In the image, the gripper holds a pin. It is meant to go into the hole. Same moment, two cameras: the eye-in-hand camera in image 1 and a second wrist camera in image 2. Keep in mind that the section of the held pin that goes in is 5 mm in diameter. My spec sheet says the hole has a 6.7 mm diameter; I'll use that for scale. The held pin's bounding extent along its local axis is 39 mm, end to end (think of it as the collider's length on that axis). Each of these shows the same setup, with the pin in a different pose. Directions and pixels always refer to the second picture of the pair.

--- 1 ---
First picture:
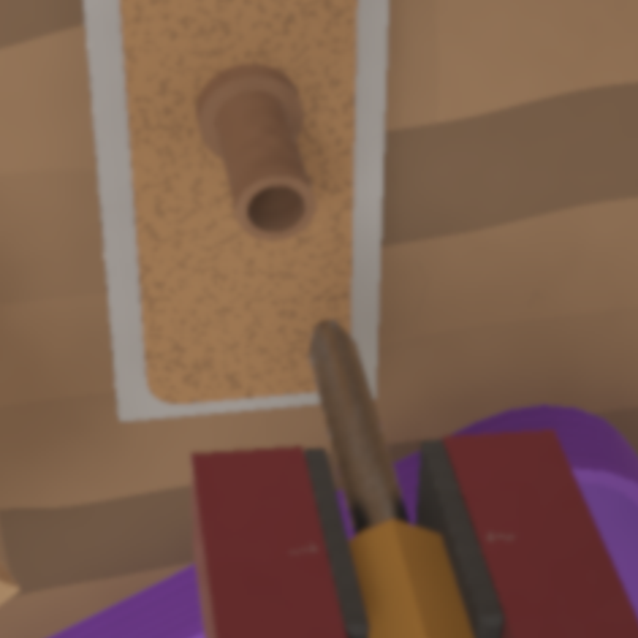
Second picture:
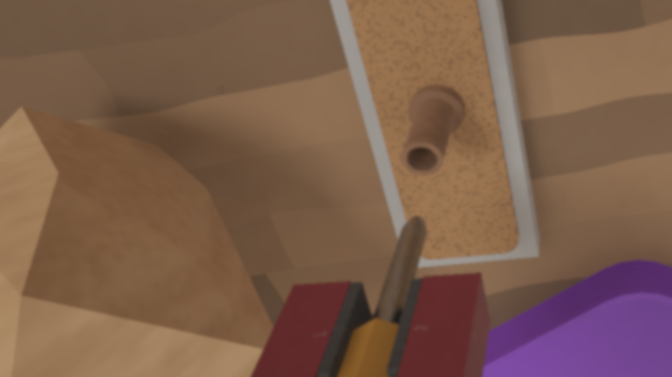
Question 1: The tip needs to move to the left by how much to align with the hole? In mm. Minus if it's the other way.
+2.6
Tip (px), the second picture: (417,221)

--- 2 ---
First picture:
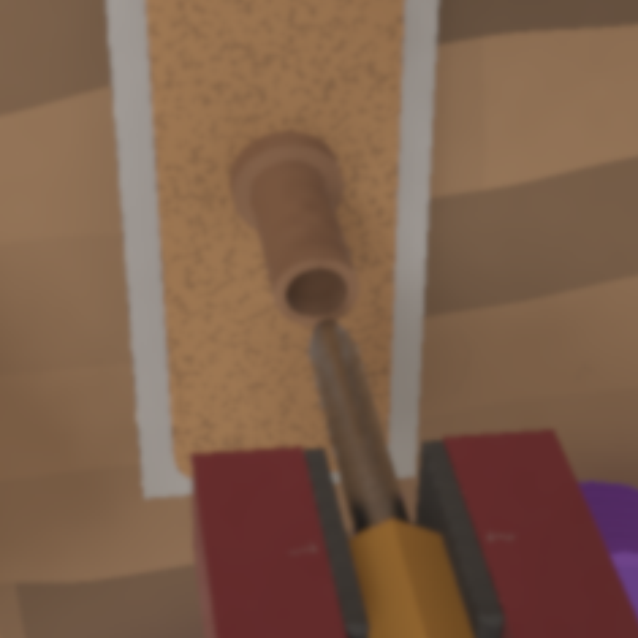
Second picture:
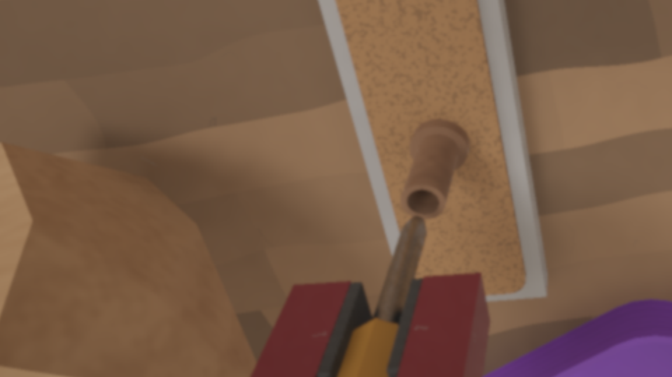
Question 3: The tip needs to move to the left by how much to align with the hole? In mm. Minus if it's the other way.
0.0
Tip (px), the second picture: (417,221)
